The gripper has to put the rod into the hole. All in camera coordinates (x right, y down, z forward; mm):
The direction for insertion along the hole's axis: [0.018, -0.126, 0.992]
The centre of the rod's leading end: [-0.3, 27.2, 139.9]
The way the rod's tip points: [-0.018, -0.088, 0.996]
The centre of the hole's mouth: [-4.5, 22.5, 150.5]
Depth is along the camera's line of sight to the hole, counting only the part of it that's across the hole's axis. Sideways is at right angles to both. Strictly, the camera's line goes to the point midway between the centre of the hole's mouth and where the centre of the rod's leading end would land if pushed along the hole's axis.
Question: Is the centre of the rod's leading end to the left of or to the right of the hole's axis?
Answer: right
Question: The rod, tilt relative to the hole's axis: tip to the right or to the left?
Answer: left
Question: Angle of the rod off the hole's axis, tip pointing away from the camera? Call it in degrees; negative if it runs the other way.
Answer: 2
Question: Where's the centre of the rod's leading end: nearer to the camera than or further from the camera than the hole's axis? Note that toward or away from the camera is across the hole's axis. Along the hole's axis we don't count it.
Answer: further
